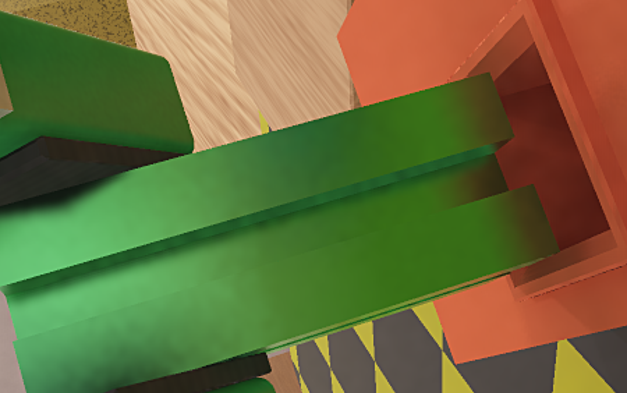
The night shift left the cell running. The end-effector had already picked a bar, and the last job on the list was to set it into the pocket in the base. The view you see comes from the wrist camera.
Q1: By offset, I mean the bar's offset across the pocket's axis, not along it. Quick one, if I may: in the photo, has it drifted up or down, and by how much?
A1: Down, 1 mm

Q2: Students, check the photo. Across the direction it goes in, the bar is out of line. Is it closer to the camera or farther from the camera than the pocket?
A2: Farther

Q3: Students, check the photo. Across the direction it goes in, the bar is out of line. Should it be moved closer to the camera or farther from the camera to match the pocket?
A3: Closer
